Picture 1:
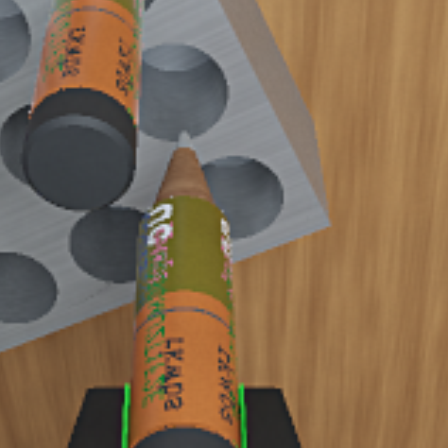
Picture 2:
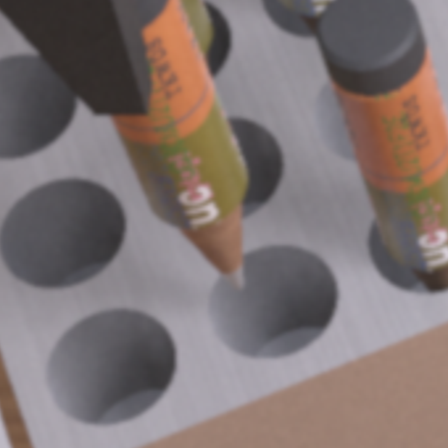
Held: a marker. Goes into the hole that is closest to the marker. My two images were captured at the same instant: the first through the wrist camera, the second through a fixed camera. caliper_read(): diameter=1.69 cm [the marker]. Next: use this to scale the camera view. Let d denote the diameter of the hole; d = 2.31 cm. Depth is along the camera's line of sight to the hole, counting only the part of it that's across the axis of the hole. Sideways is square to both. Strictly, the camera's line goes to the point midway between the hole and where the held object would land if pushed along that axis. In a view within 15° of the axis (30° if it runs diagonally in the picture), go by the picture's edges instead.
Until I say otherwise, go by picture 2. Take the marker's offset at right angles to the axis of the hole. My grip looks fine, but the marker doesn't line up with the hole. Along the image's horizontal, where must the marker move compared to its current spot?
To the right of it.
